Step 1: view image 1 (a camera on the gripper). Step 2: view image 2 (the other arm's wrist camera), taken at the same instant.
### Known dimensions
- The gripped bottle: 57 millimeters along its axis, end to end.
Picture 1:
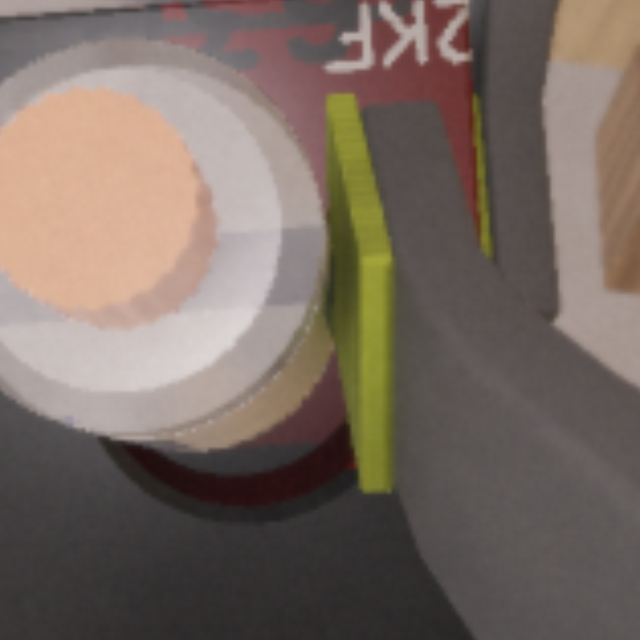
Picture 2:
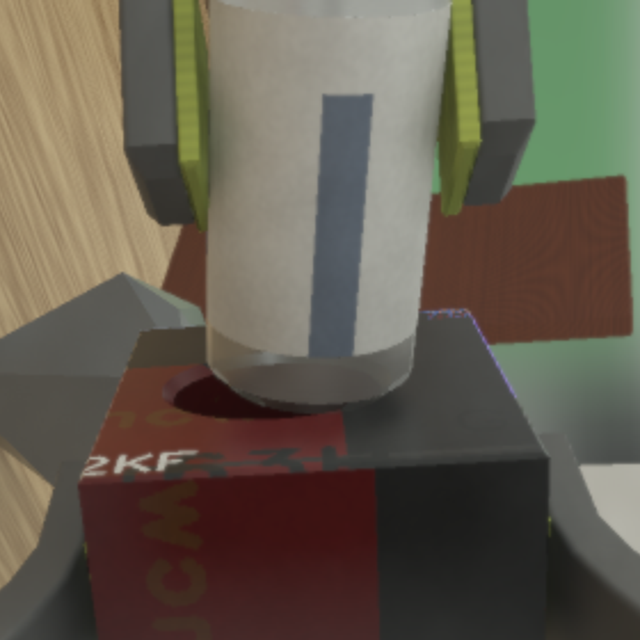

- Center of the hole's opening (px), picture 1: (245, 357)
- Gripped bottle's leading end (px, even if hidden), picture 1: (194, 307)
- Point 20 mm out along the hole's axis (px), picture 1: (259, 380)
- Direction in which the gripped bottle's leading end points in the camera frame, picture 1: [0.17, 0.07, 0.98]
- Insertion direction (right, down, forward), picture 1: [0.06, -0.07, 1.00]
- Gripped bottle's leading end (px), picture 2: (308, 376)
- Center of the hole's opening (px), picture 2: (275, 382)
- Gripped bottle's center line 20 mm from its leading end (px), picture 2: (319, 180)
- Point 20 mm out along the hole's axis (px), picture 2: (263, 188)
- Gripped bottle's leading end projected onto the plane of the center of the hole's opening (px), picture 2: (308, 391)
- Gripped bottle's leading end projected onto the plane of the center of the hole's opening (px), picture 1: (193, 306)
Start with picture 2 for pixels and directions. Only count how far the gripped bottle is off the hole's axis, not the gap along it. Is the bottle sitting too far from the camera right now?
No
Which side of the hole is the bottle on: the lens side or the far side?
the lens side
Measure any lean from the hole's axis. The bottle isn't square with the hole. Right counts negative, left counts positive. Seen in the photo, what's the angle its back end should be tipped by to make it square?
6°
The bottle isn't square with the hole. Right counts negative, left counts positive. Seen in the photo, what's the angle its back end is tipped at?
-6°
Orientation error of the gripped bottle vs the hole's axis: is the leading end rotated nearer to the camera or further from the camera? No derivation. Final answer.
Further
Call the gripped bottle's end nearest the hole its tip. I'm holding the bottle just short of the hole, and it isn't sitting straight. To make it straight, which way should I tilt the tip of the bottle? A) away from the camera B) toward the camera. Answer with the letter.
B
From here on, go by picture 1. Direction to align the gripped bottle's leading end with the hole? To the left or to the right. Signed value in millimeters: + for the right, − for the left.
4
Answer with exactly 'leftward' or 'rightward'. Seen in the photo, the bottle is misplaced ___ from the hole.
leftward
